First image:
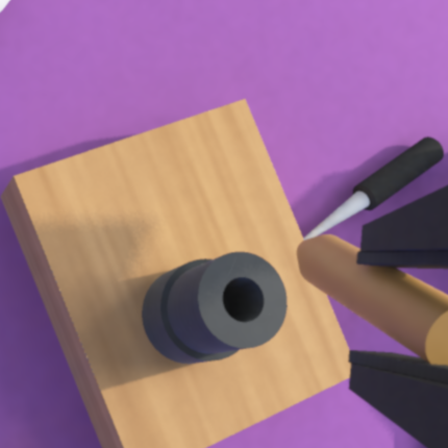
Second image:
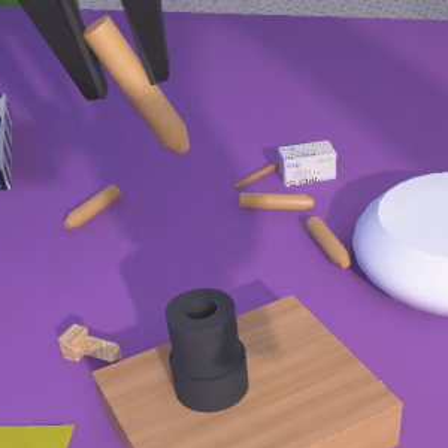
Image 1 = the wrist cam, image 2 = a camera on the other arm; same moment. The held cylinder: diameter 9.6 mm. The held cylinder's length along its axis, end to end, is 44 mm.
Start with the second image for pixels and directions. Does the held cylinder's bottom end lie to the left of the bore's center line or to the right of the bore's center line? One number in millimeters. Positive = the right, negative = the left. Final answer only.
2.5
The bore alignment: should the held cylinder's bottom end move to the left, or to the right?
Left
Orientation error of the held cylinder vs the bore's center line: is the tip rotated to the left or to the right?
Right
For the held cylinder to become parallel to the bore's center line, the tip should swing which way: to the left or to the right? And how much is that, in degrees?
Left, 27°
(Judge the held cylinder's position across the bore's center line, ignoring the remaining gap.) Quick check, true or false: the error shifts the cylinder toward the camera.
False
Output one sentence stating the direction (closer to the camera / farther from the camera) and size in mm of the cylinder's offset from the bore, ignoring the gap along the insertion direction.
The cylinder is 12.8 mm farther from the camera.
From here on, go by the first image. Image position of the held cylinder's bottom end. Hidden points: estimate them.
[308, 250]
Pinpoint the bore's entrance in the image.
[243, 299]
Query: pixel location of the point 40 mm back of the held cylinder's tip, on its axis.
[439, 329]
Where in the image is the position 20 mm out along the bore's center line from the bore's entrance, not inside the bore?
[281, 288]
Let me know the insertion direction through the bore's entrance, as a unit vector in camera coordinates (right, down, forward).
[-0.28, 0.14, 0.95]
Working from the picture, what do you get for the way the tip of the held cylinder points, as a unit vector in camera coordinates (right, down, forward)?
[-0.24, -0.32, 0.92]
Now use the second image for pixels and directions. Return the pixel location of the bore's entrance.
[200, 309]
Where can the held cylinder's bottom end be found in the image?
[183, 149]
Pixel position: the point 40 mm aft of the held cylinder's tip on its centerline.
[103, 37]
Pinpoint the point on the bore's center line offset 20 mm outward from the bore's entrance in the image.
[192, 262]
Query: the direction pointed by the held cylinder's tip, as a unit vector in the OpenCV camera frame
[0.50, 0.62, 0.61]
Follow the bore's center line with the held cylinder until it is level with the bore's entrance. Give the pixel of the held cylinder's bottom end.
[203, 287]
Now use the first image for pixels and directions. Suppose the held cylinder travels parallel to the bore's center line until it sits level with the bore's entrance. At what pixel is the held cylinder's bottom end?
[196, 290]
